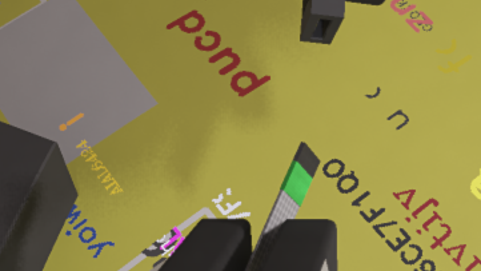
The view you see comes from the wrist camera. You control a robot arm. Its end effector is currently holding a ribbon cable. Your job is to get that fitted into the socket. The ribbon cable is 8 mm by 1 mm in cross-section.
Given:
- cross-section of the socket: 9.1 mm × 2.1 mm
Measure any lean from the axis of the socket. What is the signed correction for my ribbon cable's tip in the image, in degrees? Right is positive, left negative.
-21°
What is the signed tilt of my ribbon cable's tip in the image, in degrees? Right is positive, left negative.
21°
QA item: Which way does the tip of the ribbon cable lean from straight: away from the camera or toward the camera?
The tip leans 4° away from the camera.
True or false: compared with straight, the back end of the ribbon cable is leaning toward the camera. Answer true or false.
true
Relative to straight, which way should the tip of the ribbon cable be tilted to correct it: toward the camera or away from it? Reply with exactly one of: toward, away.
toward
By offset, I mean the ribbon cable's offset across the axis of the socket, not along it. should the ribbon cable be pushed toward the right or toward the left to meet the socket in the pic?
toward the right
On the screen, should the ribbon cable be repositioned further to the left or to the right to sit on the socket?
It should be repositioned further to the right.
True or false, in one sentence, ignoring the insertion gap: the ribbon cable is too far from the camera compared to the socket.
True, it is too far from the camera.
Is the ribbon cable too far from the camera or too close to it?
Too far from the camera, by 5.5 mm.
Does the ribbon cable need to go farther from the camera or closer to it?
Closer to the camera, by 5.5 mm.
